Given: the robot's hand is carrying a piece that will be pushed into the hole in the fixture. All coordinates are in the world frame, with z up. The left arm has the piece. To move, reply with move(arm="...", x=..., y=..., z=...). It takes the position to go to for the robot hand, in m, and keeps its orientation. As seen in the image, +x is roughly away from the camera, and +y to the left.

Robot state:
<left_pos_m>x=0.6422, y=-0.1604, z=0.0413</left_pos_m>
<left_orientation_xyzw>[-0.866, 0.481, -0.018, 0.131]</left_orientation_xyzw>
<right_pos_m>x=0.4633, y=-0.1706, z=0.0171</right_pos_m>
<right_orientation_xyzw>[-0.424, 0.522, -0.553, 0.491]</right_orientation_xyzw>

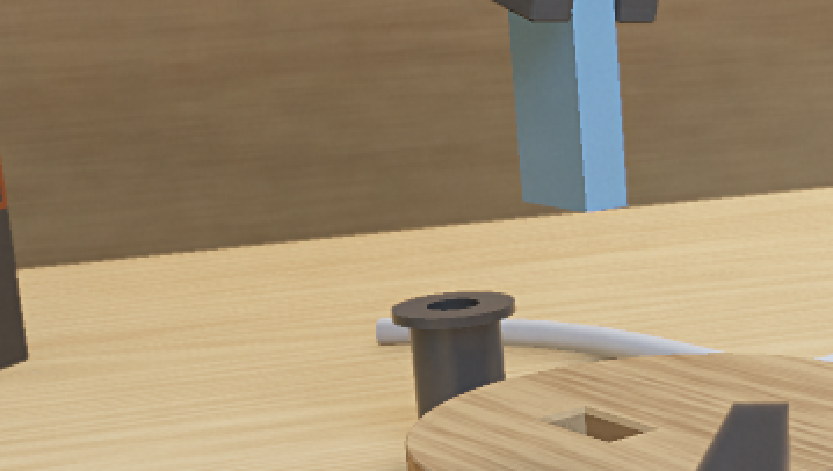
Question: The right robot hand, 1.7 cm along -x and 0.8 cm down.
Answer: move(arm="right", x=0.4463, y=-0.1706, z=0.0091)
